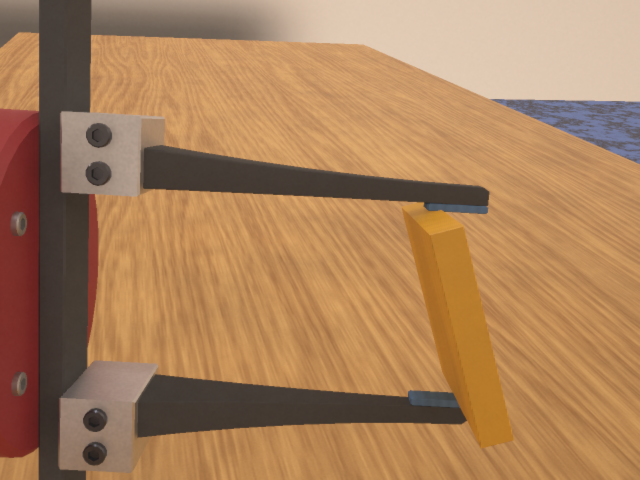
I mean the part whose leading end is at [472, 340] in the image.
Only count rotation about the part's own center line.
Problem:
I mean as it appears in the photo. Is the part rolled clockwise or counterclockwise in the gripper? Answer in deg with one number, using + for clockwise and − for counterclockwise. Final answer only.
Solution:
-18

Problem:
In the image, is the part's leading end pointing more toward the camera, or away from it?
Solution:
Toward

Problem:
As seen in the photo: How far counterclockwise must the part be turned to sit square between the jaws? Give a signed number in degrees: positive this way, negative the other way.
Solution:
-18

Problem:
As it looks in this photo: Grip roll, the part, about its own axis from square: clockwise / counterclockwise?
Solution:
Counterclockwise
